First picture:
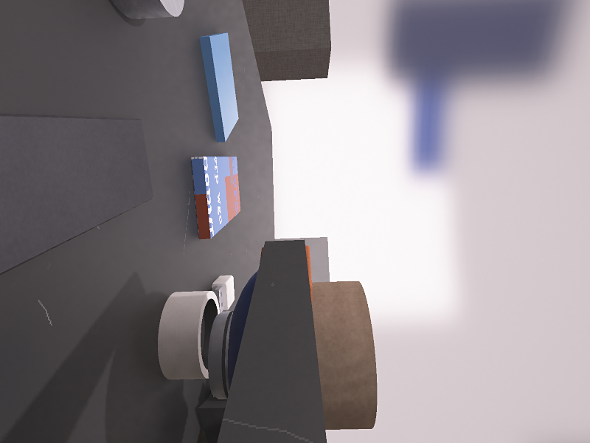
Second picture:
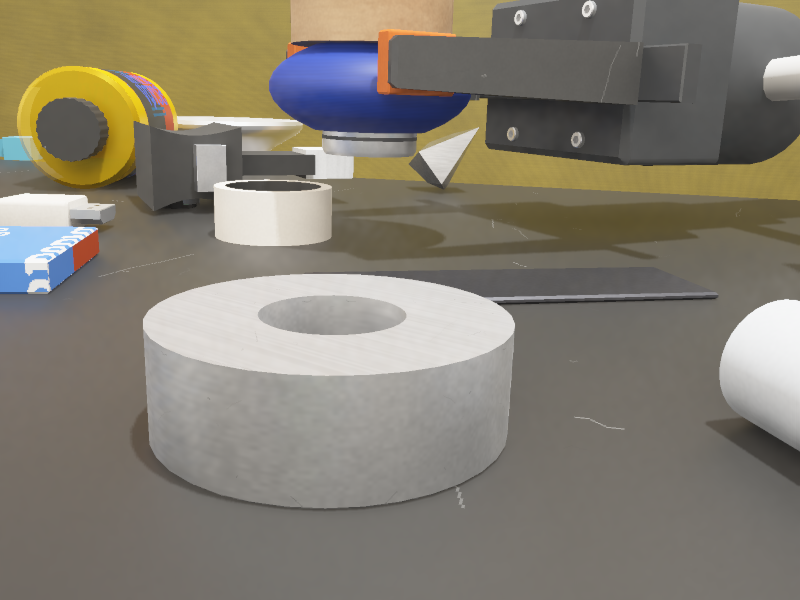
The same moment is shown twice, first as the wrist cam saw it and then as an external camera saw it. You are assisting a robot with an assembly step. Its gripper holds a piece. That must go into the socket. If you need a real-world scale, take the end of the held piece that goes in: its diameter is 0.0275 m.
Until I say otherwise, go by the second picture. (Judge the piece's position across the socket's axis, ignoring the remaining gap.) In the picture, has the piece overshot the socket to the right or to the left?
It has overshot to the right.

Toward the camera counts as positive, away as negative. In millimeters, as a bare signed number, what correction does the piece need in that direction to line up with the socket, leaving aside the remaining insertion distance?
-6.6
